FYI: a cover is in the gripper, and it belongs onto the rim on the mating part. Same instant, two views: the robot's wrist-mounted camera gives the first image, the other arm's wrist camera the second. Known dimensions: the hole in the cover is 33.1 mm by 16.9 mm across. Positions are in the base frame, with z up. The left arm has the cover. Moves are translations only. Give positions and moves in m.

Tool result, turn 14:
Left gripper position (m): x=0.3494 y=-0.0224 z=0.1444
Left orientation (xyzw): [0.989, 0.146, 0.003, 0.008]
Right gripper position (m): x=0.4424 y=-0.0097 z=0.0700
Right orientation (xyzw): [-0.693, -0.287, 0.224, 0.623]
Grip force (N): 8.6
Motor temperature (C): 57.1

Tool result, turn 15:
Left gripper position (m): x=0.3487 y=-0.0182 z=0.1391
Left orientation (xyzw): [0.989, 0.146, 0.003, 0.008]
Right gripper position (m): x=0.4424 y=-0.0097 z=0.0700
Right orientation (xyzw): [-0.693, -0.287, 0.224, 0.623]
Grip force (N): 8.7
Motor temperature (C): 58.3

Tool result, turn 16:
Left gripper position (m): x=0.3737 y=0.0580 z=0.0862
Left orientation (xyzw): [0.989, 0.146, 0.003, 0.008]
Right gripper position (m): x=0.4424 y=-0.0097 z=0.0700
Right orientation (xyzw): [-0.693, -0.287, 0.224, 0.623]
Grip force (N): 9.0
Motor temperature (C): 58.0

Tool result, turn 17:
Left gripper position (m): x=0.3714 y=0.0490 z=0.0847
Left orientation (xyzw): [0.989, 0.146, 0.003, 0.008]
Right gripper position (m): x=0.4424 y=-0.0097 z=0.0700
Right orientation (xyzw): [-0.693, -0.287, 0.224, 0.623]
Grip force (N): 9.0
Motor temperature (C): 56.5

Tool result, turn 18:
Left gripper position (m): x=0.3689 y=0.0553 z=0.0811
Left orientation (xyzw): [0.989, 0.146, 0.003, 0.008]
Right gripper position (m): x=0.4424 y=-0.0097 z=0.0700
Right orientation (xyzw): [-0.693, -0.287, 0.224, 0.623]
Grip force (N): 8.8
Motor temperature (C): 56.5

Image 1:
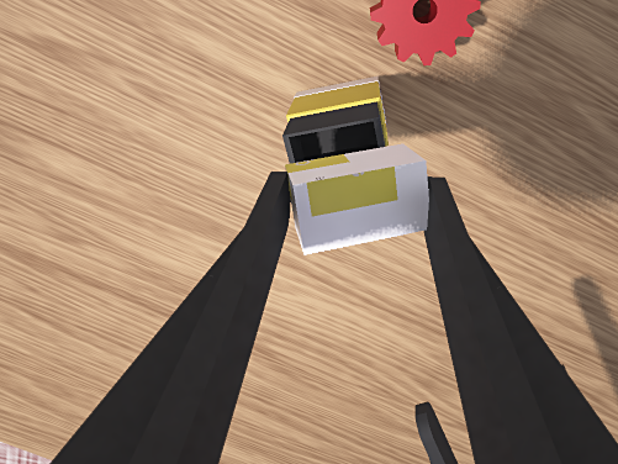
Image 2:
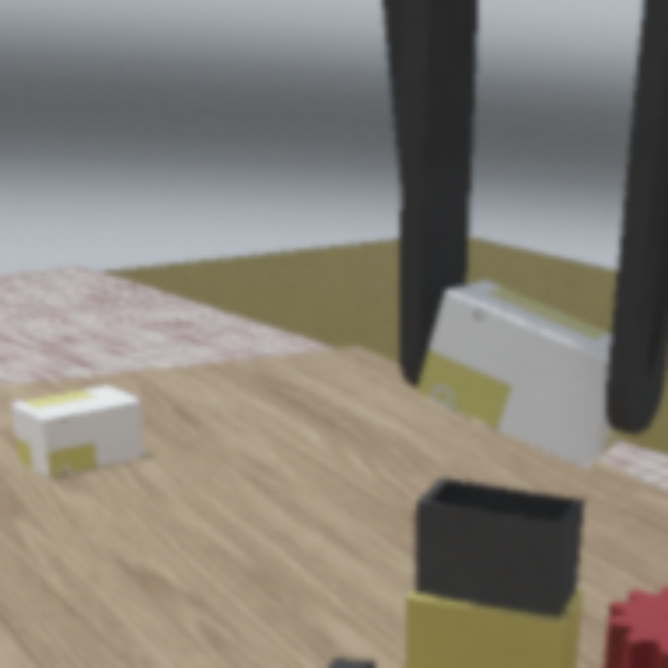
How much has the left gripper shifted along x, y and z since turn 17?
x=-0.0025 y=0.0063 z=-0.0036
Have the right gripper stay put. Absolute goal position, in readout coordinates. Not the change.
x=0.4424 y=-0.0097 z=0.0700
